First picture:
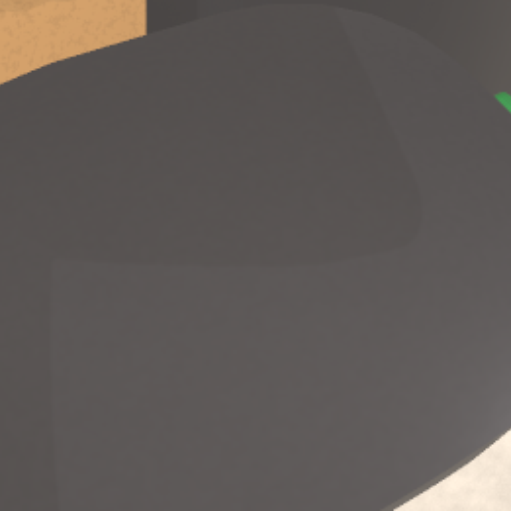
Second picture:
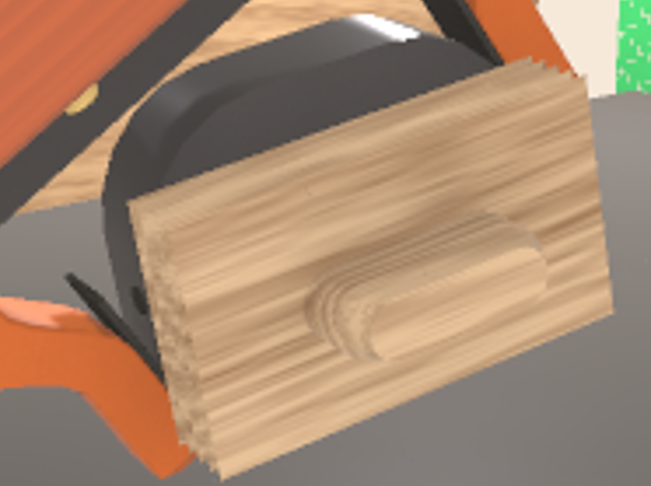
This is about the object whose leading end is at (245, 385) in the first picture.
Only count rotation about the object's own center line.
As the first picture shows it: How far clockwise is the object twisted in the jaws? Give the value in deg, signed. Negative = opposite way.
-25
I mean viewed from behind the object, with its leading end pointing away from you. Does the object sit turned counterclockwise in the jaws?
yes
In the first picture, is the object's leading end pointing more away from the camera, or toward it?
away
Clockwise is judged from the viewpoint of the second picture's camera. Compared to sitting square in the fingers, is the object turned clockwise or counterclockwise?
clockwise
